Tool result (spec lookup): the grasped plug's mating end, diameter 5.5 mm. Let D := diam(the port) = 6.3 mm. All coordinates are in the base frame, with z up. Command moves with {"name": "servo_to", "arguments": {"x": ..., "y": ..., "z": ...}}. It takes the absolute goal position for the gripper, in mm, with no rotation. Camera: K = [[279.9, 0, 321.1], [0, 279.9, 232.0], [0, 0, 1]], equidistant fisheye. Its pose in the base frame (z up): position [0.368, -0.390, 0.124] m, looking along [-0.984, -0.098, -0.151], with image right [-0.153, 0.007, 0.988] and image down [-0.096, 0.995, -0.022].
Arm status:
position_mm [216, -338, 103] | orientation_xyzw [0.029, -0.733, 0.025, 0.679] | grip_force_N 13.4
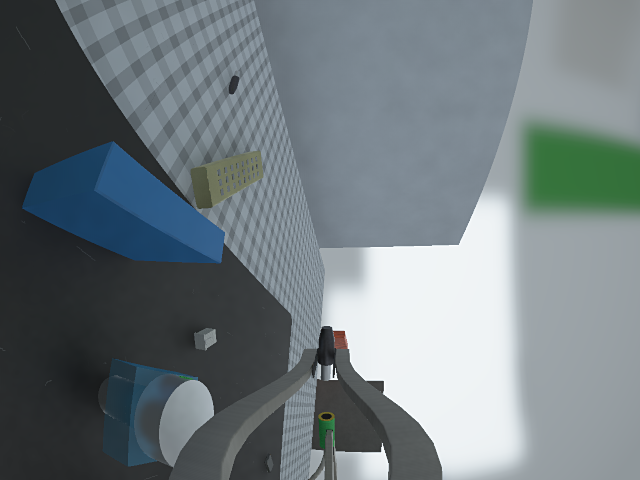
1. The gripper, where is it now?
[216, -338, 103]
